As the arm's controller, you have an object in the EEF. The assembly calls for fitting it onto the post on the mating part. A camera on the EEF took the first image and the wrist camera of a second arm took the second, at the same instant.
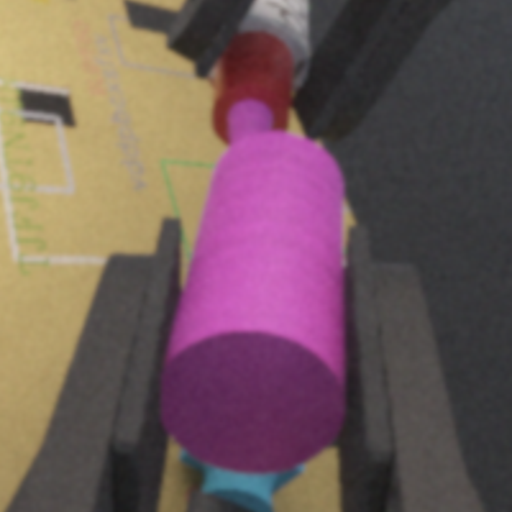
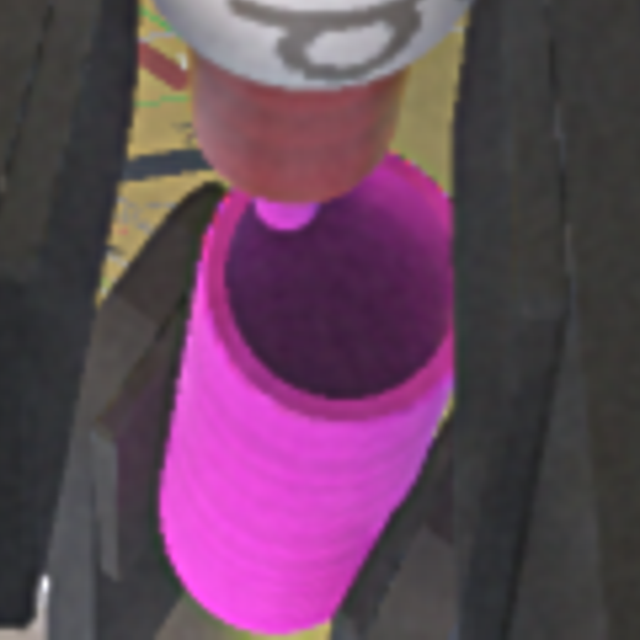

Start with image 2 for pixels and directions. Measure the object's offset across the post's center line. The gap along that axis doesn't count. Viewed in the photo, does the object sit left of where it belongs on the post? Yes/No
No

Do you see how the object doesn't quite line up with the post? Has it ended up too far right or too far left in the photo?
It's ended up too far right.

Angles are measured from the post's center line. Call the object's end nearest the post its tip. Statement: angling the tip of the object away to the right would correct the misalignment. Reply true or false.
false

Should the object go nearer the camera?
No

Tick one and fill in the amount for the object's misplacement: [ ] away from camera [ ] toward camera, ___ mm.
Toward camera, 2 mm

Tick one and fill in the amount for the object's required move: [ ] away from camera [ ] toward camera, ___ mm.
Away from camera, 2 mm
